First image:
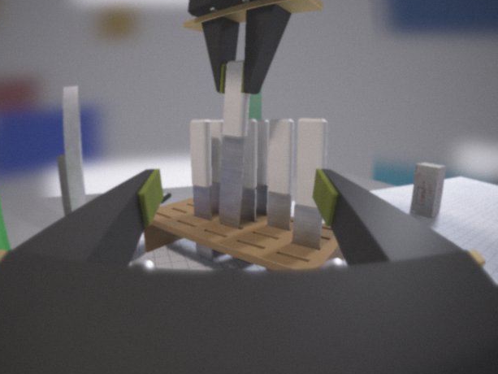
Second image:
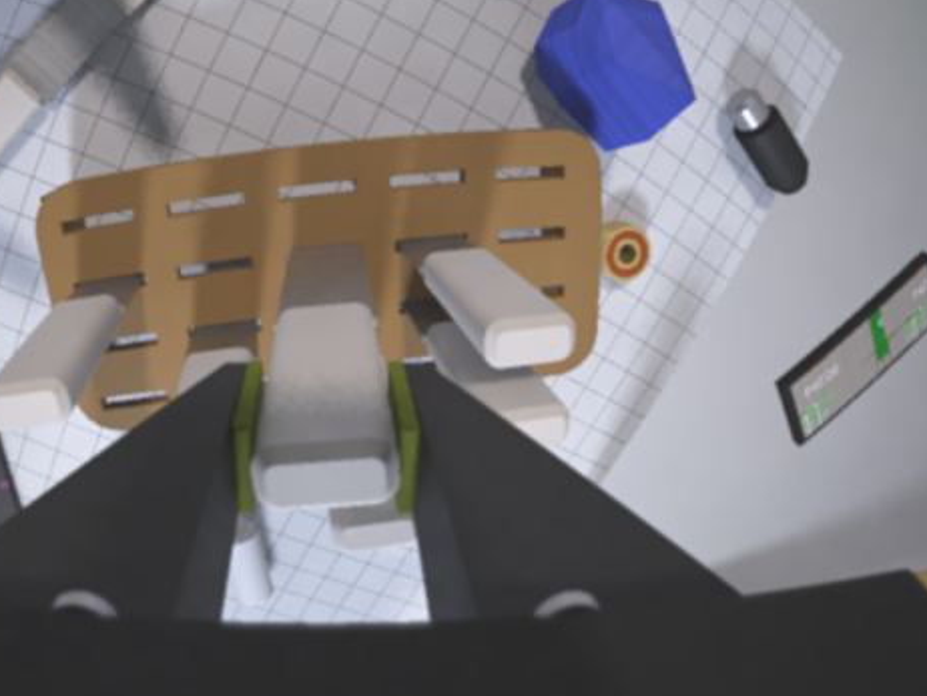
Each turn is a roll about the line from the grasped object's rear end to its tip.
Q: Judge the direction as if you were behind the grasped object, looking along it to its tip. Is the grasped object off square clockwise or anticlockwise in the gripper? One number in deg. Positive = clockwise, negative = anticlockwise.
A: -5

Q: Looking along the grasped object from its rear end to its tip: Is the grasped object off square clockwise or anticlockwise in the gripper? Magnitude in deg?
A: 5° anticlockwise

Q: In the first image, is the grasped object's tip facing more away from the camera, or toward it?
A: away

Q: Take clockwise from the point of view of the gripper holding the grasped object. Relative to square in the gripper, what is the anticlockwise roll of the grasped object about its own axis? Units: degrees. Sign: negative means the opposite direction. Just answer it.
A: 5
